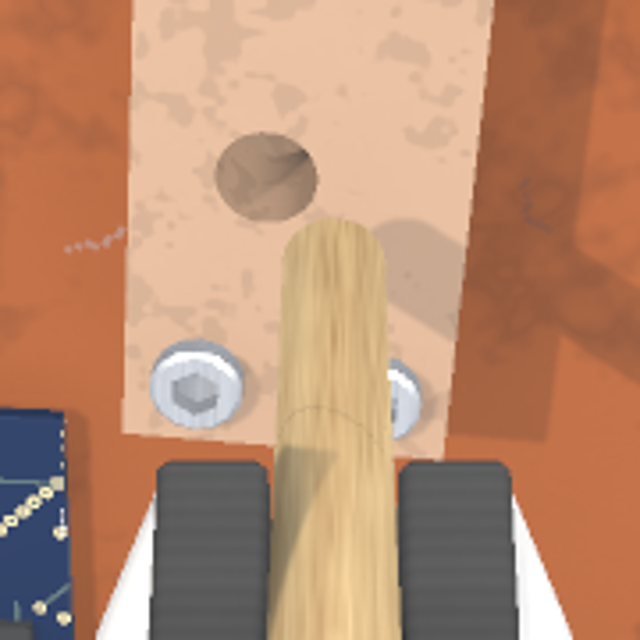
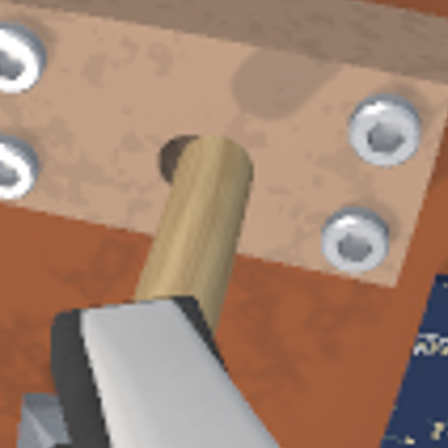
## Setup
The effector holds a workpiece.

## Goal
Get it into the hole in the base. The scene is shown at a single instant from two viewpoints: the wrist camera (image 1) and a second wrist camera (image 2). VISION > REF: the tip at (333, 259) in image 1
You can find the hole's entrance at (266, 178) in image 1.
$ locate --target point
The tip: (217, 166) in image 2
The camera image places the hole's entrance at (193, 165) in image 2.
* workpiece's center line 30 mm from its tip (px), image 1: (333, 523)
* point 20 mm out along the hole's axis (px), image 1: (240, 331)
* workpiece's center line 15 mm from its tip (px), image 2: (188, 267)
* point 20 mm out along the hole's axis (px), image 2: (157, 305)
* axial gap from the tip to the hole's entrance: 6.3 mm
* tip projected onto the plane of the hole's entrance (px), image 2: (225, 126)
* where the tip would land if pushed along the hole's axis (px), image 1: (338, 214)
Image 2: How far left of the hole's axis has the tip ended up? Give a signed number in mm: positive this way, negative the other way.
-2.2
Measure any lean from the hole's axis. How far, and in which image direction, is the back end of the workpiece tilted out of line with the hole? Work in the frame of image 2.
2° to the left
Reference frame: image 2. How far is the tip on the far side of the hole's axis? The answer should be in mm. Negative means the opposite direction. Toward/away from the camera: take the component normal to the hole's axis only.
-5.3
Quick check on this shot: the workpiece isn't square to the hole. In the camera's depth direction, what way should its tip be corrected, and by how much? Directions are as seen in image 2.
Toward the camera, 3°
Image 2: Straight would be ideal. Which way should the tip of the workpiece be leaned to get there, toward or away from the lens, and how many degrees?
Toward the lens, 3°
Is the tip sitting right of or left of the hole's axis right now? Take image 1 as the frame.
right
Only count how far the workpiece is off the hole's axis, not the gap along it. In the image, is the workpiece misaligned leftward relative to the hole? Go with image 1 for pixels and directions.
No
